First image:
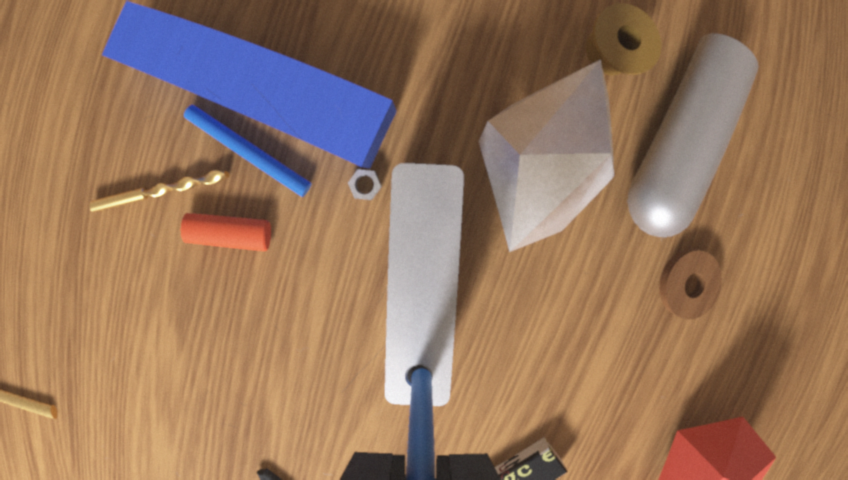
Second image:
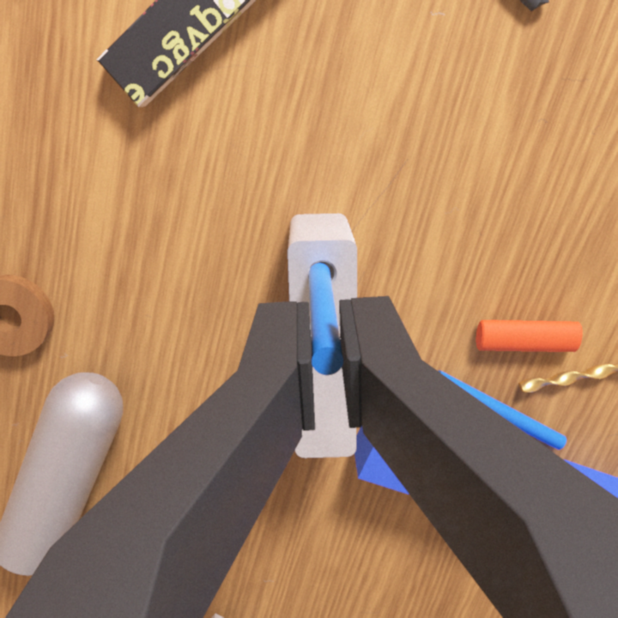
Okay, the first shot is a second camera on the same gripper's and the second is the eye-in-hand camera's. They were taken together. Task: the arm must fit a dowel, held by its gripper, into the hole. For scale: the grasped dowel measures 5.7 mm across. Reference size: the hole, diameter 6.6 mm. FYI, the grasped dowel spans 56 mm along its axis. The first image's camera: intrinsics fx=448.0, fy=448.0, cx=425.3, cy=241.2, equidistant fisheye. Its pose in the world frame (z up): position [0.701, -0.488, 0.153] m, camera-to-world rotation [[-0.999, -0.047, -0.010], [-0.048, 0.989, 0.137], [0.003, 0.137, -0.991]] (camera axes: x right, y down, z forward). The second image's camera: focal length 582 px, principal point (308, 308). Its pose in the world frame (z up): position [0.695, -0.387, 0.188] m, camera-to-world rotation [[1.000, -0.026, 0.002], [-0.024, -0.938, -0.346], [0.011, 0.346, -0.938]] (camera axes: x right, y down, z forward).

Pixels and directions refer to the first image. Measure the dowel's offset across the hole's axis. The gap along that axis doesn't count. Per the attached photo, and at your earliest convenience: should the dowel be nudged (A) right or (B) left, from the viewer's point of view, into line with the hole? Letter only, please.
B
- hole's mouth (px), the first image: (418, 376)
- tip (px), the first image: (421, 377)
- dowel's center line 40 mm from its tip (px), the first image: (420, 459)
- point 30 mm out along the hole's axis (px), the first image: (417, 432)
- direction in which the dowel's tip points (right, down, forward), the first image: [0.00, -0.14, 0.99]
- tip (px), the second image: (319, 273)
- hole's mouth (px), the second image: (322, 274)
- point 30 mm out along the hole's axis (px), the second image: (326, 312)
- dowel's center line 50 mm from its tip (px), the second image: (326, 348)
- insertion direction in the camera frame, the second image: [-0.01, -0.35, 0.94]
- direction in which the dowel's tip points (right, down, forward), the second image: [-0.01, -0.35, 0.94]
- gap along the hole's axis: 0.2 mm
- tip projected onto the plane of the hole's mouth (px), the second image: (319, 273)
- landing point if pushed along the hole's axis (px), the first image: (421, 377)
